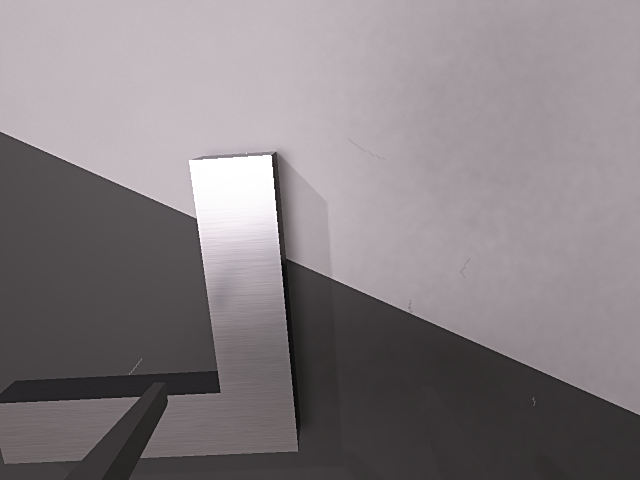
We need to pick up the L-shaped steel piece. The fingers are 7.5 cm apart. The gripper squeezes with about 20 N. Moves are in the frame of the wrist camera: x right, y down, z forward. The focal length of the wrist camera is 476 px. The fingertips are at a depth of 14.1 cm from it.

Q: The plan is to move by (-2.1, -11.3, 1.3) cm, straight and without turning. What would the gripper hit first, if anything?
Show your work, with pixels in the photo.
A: Path of the gripper's tip: (293, 394) to (230, 29)
Height above the table: 5.2 cm to 1.1 cm
Nothing is in the way.
Answer: Nothing
